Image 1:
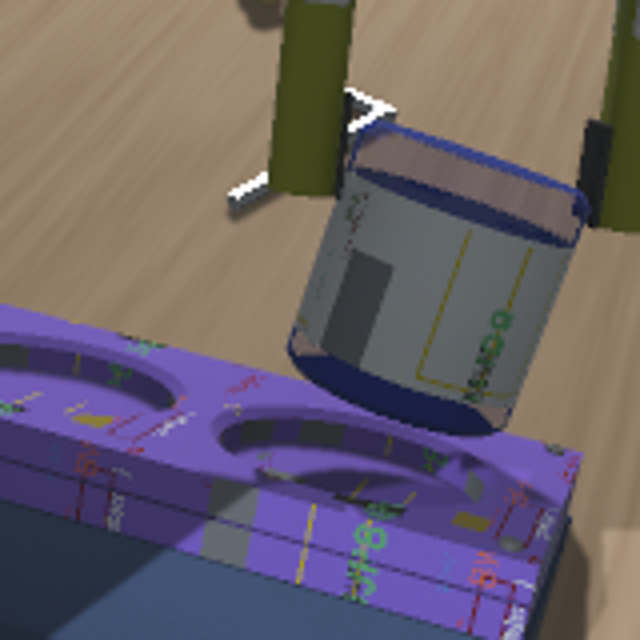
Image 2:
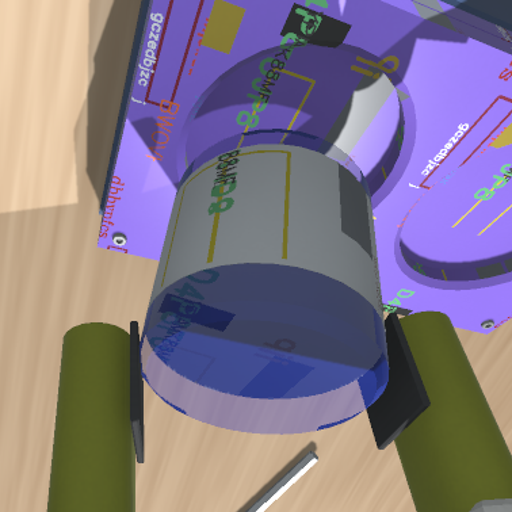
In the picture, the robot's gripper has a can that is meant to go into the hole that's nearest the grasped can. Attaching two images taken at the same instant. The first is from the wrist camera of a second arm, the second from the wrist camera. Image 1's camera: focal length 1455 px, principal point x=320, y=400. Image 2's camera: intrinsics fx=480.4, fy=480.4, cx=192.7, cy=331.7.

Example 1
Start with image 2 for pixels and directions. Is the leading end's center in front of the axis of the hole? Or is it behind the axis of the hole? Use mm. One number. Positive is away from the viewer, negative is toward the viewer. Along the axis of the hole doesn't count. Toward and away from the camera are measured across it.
3
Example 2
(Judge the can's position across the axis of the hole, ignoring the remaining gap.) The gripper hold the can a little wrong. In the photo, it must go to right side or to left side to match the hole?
Right side
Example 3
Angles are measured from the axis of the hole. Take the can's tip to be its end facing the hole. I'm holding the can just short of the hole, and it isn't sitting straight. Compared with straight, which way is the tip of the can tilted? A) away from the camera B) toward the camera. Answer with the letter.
A
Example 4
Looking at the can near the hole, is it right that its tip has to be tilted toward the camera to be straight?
Yes
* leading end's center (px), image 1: x=393, y=393
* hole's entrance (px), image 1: x=354, y=451
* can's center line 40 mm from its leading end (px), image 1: x=466, y=192
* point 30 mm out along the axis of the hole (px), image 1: x=386, y=296
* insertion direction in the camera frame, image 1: [-0.19, 0.95, 0.25]
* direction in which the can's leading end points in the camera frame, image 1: [-0.32, 0.92, 0.24]
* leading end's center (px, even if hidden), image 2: x=269, y=211
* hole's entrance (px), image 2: x=292, y=163
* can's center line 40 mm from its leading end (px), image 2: x=259, y=356
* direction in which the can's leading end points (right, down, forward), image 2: [0.14, -0.81, 0.56]
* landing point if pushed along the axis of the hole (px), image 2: x=265, y=180
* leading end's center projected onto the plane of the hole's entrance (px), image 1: x=381, y=449
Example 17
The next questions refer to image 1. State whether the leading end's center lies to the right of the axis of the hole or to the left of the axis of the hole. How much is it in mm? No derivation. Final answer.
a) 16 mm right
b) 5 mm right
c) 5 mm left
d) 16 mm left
b
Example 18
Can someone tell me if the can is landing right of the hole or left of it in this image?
It's landing right of it.
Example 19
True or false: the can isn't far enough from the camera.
False
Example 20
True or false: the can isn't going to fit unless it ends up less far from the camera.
True
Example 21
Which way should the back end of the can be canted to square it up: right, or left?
It should be canted left.
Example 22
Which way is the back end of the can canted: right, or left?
It's canted right.
